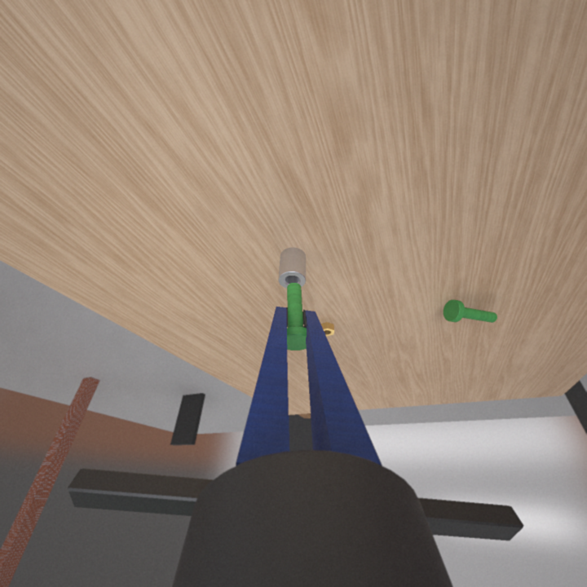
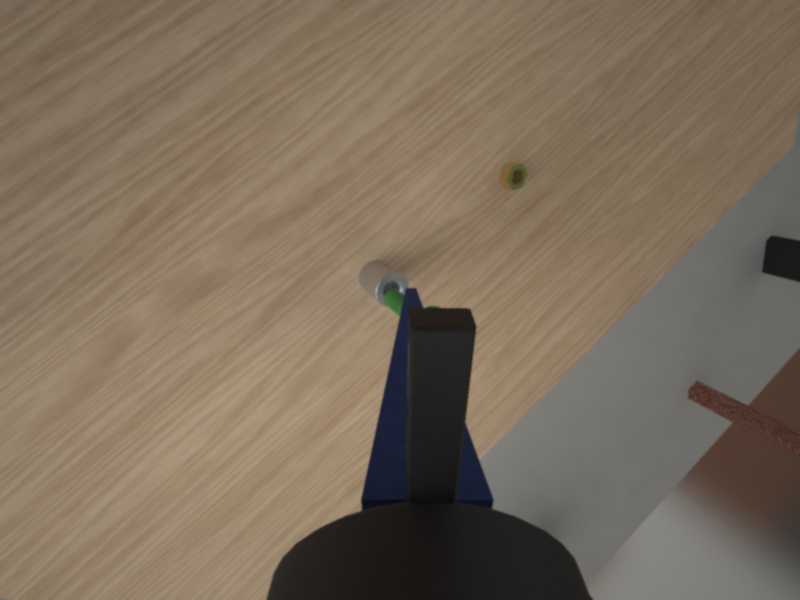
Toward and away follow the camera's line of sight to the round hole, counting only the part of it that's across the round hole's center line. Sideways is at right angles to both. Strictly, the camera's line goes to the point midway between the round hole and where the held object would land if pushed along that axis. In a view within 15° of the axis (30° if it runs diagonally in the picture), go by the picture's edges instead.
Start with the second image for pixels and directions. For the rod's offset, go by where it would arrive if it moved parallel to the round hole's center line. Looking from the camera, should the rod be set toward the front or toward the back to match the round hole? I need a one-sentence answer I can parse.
It should be set toward the back.

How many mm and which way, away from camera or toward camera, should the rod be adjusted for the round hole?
4.7 mm away from the camera.

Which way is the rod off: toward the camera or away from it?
Toward the camera, 4.7 mm.

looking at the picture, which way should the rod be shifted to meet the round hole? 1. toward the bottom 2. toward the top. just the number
2
